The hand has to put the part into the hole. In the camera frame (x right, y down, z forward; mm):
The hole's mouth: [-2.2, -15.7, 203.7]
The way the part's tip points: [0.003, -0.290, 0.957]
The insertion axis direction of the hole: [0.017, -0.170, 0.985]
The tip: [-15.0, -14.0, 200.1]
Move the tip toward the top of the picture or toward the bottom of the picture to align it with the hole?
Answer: Up

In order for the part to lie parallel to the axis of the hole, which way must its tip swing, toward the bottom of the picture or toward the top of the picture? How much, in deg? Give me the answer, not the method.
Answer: 7° down

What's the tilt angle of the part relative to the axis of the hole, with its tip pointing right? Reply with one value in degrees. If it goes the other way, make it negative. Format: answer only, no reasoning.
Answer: -1

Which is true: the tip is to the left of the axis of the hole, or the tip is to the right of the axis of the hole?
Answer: Left
